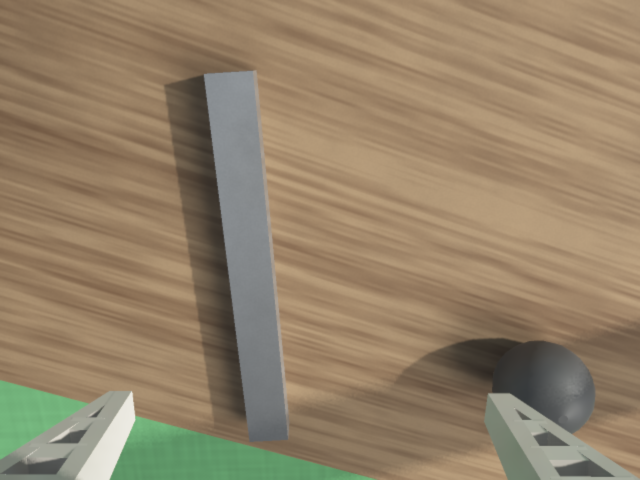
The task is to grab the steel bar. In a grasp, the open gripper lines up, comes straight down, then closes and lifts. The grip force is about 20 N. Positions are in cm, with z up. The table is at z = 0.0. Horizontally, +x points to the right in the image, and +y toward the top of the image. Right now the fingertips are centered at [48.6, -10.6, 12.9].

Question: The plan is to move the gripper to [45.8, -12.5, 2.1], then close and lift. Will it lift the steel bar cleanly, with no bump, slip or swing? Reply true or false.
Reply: false
